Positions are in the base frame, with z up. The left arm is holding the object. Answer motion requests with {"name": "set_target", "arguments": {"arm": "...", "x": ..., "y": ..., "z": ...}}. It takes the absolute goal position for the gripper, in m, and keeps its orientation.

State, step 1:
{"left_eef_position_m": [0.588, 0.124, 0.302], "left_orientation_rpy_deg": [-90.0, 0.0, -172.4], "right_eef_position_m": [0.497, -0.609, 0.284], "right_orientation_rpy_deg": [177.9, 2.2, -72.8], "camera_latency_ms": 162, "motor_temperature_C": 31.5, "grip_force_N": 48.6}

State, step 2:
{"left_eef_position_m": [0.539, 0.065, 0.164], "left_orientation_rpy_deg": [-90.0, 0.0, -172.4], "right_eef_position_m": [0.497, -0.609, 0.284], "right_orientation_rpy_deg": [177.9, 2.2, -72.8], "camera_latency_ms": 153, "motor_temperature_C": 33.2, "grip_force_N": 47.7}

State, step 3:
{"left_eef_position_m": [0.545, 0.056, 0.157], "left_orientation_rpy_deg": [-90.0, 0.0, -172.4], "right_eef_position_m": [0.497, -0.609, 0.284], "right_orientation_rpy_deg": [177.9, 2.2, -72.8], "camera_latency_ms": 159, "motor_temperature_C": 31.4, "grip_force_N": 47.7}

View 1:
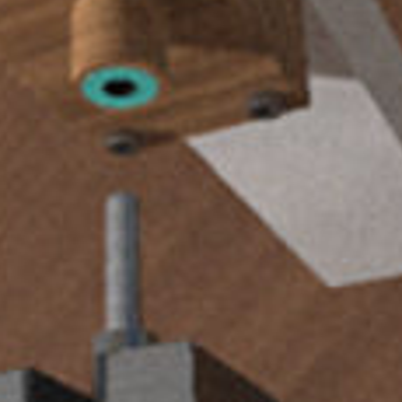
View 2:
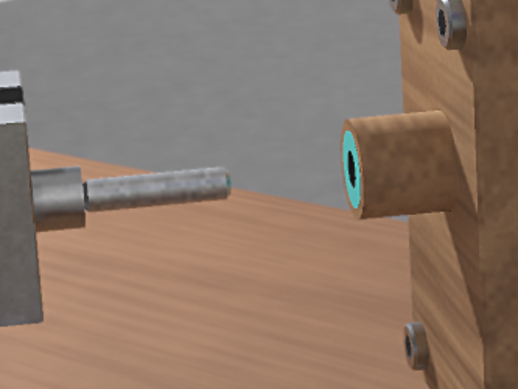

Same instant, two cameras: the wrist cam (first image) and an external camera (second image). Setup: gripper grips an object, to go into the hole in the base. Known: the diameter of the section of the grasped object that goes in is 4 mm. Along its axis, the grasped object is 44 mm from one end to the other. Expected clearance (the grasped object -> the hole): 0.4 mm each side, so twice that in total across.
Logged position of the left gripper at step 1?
[0.588, 0.124, 0.302]
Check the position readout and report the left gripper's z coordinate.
0.157 m
